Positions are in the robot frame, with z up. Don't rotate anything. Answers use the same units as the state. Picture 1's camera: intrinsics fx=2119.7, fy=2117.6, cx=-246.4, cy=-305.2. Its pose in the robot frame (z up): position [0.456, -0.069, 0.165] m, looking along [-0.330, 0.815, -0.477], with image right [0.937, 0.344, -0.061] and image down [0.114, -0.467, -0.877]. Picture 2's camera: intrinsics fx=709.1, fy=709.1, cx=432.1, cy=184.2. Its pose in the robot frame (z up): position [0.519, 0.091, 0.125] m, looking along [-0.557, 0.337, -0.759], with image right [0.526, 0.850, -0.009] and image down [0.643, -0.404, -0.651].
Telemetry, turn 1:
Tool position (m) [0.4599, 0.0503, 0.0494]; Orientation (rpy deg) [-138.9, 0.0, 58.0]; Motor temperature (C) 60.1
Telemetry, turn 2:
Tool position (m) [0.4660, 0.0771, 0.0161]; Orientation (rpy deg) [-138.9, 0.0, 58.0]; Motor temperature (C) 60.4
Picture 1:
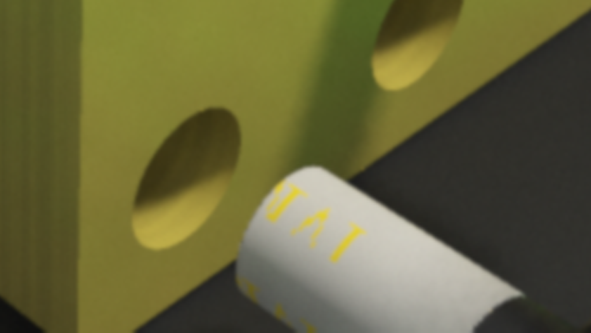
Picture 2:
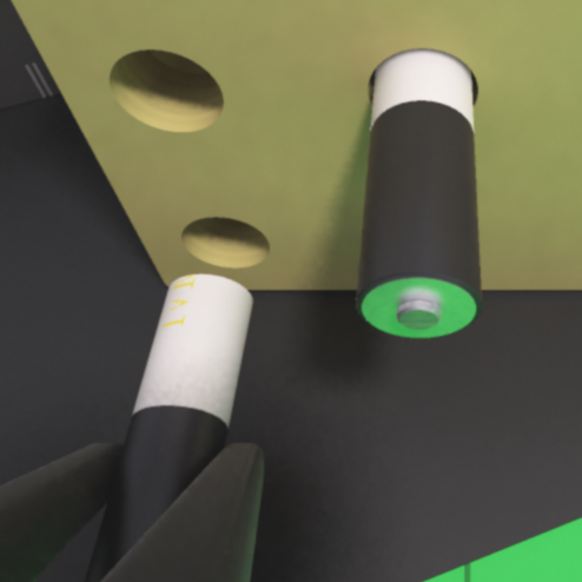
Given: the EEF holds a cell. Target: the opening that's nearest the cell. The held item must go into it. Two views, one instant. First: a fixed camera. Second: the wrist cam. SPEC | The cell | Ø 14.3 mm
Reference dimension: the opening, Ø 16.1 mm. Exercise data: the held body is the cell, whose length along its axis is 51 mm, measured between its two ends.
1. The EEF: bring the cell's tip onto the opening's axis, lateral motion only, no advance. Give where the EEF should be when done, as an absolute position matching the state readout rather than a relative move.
[0.4660, 0.0770, 0.0148]

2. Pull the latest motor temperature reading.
60.4 C

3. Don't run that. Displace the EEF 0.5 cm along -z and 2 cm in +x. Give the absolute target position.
[0.4860, 0.0771, 0.0111]
